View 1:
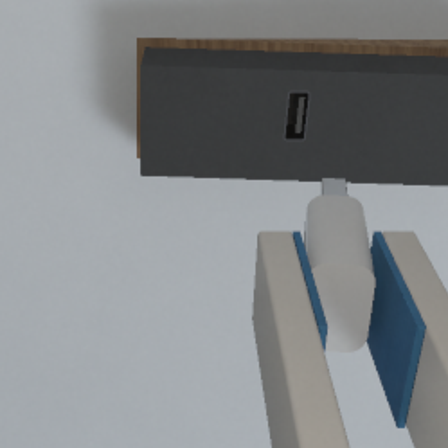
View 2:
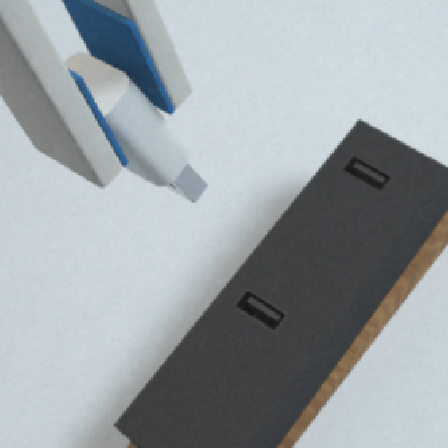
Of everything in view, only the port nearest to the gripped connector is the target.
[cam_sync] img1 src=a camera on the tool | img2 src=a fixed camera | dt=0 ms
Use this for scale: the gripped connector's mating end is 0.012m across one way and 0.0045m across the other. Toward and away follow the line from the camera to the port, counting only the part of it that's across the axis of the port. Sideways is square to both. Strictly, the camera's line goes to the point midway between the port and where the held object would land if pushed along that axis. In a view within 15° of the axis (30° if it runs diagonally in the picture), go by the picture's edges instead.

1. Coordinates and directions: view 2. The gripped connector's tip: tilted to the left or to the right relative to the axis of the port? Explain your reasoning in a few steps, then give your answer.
Tip at (179, 182)
30 mm back along its center line: (112, 111)
If it were straight, that would be at (132, 101)
The difference has a component of 22.6 px to the left
At about 5.85 px/mm, that's 22.6 / 5.85 = 3.9 mm
Its back end leans asin(3.9 / 30) = 7° that way, so its tip points to the right
So: Right
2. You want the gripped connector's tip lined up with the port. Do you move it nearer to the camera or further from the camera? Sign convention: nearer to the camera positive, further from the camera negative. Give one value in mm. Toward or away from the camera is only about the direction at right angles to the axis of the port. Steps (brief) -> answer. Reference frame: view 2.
View 2: tip at (179, 182), port at (260, 310)
View 1: tip at (330, 208), port at (296, 116)
Let g be the gap along the axis, d the offset away from view 2's camera, and s the offset to the right in view 2
s ≈ -1.4 mm
In view 2 it looks 30.0 mm out along the axis: 0.44 g + 0.9 d = 30.0
In view 1 it looks 18.2 mm out along the axis: 0.34 g - 0.66 d + 0.67 s = 18.2
Solving: g = 62.1 mm, d = 3.0 mm
So: +3.0
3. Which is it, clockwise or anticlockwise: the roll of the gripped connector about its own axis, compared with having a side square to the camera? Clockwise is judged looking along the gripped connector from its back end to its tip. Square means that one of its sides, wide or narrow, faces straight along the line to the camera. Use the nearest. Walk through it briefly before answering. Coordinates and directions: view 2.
Across its tip, its midline runs from (173, 191) to (186, 173)
Square to the camera, that would run from (171, 190) to (188, 174)
So it's rolled about 14° anticlockwise
So: Anticlockwise
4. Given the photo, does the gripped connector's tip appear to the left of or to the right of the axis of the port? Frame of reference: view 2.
Left
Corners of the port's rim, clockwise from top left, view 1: (289, 92), (309, 92), (303, 139), (285, 139)
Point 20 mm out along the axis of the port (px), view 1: (305, 144)
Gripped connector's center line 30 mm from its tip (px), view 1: (335, 279)
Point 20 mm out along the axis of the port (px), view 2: (241, 276)
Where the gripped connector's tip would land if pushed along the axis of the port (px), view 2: (250, 304)
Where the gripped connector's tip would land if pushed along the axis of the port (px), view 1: (297, 103)
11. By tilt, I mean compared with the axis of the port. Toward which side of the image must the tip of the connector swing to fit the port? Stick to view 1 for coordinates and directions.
Left
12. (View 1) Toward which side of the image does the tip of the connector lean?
Right
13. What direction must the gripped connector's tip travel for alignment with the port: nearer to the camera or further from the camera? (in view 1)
Further
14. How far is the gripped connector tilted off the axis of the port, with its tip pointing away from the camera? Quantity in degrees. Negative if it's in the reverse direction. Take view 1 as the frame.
+6
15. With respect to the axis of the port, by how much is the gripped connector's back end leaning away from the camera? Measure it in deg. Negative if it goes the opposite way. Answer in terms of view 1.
-6
